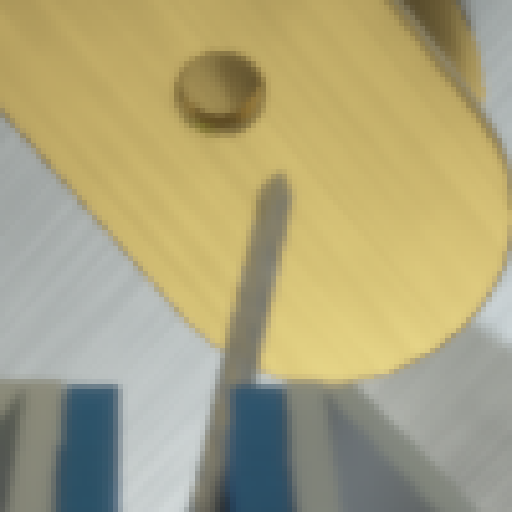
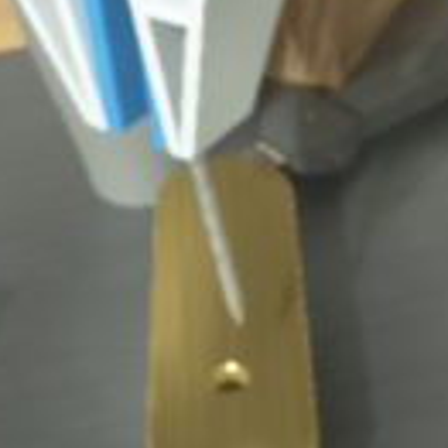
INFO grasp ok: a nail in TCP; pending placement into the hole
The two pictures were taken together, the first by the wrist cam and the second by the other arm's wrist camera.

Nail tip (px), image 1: (280, 172)
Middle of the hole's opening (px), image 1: (220, 93)
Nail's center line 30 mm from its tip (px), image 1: (220, 457)
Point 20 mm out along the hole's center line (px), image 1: (225, 238)
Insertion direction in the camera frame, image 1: [-0.02, -0.48, 0.88]
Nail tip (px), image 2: (240, 323)
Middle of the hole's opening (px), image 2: (229, 378)
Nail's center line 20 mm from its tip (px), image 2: (207, 198)
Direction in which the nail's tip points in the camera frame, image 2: [0.19, 0.78, 0.59]
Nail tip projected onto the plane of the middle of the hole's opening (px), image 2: (247, 386)
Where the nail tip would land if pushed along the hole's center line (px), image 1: (274, 93)
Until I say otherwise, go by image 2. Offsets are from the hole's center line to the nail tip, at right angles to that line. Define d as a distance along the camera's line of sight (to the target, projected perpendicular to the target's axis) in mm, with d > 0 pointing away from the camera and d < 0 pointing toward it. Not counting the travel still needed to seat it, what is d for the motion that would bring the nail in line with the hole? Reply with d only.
2.1
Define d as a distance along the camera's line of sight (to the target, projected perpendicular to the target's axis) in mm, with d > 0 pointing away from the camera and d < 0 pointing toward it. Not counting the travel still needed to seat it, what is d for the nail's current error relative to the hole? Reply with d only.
-2.1
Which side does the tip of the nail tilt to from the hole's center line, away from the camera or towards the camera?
Towards
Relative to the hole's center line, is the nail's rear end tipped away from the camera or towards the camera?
Away
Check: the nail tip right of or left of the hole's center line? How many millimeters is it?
Right, 2.4 mm
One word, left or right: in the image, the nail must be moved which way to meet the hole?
left
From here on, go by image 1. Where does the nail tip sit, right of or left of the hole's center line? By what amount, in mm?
Right, 3.2 mm
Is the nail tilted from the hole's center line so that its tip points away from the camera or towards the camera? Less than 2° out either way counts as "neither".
neither
